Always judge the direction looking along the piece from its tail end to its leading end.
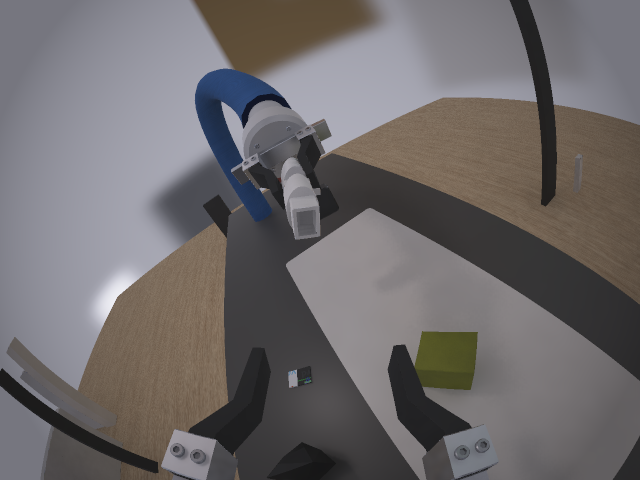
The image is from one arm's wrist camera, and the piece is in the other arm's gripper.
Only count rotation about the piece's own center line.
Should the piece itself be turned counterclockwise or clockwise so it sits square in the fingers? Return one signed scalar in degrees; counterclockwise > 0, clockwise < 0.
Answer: -23

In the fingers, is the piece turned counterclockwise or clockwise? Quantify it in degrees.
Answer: 23° counterclockwise
